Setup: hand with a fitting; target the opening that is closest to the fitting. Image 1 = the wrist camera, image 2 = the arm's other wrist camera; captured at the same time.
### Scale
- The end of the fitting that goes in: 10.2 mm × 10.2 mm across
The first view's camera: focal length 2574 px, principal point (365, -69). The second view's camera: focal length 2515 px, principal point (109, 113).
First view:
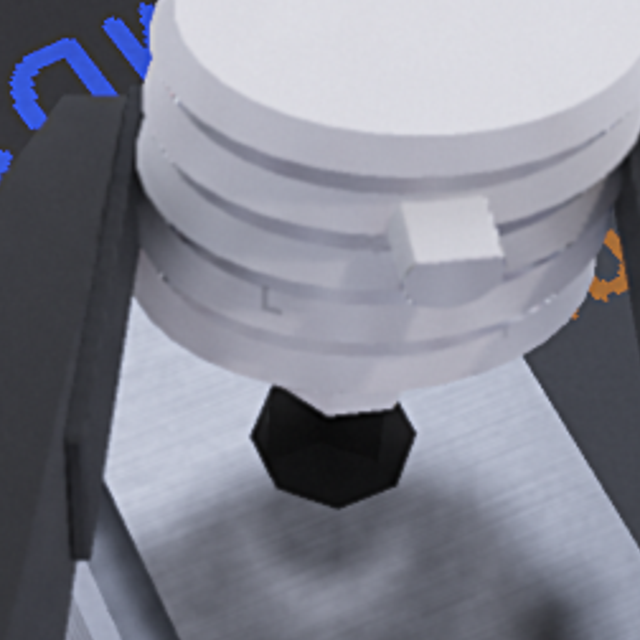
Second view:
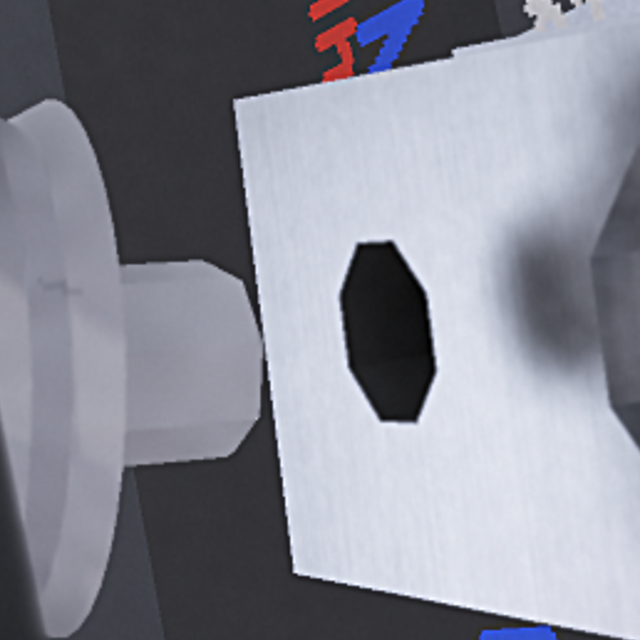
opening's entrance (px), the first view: (333, 435)
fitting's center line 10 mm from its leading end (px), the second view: (55, 370)
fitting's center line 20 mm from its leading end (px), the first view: (385, 152)
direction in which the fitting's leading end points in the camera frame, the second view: [0.92, -0.03, 0.39]
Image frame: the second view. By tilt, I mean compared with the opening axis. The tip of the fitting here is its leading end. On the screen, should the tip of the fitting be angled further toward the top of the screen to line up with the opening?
Yes
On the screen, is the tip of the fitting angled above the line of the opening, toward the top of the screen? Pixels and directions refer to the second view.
No
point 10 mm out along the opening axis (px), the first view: (342, 352)
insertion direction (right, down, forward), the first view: [-0.07, 0.67, 0.74]
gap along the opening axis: 10.4 mm
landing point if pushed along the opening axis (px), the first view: (333, 434)
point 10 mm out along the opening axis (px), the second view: (229, 356)
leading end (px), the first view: (343, 349)
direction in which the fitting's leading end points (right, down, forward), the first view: [-0.13, 0.69, 0.71]
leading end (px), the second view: (222, 357)
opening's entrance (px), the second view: (386, 332)
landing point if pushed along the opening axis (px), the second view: (386, 331)
